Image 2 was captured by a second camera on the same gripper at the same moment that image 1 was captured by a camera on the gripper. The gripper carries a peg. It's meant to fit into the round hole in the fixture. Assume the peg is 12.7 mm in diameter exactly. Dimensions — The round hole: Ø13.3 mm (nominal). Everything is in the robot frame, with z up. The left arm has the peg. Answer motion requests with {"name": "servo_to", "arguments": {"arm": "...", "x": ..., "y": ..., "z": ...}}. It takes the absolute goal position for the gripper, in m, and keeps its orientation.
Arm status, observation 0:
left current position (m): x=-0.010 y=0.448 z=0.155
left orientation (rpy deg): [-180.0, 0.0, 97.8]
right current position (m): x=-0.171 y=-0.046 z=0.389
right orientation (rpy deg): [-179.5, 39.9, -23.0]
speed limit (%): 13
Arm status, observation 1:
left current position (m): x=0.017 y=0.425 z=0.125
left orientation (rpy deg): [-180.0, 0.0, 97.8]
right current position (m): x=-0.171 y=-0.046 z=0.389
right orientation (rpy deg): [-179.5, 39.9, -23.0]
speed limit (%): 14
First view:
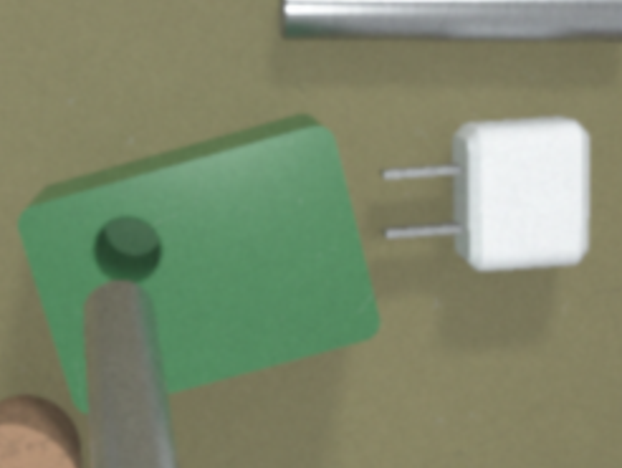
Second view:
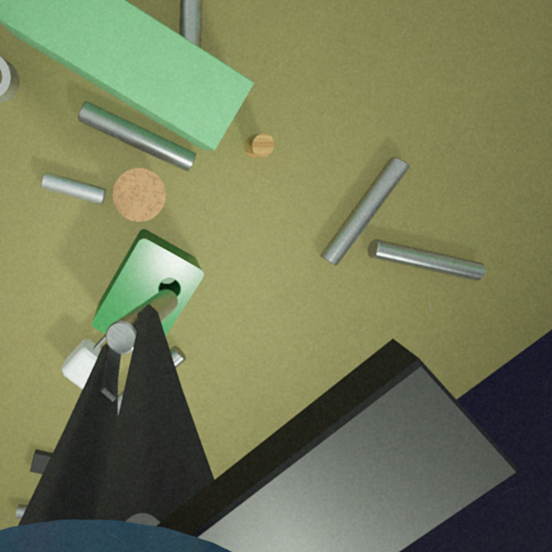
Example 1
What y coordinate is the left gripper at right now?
0.425 m

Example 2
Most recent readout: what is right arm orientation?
[-179.5, 39.9, -23.0]

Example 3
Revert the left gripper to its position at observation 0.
{"name": "servo_to", "arguments": {"arm": "left", "x": -0.010, "y": 0.448, "z": 0.155}}
